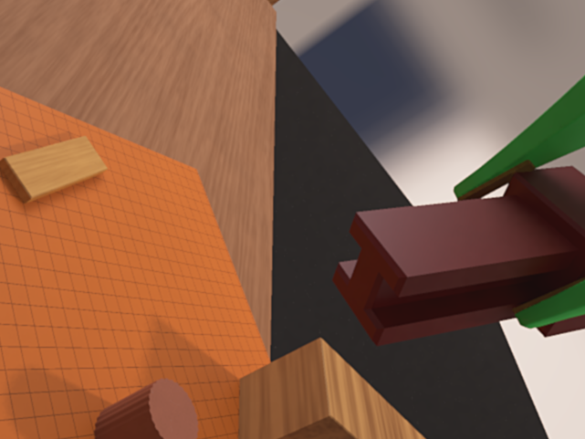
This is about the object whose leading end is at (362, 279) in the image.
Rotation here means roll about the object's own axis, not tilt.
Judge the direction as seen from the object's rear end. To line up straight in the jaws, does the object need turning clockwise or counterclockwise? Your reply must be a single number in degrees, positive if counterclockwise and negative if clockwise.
17.5
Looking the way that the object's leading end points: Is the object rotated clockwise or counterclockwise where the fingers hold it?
clockwise
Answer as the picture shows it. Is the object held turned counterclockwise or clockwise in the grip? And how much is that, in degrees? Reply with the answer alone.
counterclockwise, 17.5 degrees
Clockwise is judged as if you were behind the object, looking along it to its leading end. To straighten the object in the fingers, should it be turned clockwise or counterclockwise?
counterclockwise
